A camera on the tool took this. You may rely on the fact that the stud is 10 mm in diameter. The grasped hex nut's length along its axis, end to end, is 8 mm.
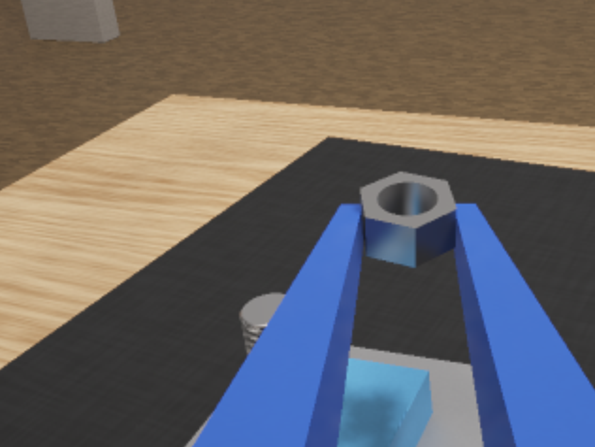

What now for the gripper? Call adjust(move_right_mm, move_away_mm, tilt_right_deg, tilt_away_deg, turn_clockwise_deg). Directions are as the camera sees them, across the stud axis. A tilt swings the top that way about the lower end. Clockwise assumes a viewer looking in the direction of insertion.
adjust(-25.8, -8.6, -4, 7, 0)
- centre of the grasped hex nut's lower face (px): (407,237)
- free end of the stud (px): (268,308)
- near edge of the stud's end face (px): (268,324)
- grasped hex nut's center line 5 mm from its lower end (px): (407,214)
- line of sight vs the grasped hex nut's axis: 54°
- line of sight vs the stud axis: 57°
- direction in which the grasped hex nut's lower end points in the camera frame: [0.00, 0.89, 0.46]
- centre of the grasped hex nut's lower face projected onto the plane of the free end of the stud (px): (410,259)
